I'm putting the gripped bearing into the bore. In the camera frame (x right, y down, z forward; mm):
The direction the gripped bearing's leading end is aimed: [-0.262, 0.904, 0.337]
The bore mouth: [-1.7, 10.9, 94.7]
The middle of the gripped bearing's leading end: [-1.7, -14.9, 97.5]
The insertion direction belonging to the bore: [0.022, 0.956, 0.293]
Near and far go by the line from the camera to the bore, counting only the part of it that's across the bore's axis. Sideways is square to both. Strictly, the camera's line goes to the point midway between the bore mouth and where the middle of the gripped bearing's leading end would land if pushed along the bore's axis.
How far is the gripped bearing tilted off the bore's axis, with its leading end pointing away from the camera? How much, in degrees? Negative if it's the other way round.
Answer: +4
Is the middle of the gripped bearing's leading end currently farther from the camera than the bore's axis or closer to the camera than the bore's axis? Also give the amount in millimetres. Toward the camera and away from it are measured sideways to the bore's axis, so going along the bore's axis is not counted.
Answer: 10.2 mm farther
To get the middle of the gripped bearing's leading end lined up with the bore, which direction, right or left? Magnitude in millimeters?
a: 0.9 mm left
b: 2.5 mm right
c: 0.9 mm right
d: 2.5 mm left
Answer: a
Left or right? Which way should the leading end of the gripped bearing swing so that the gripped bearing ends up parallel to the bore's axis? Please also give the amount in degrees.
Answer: 16 degrees right
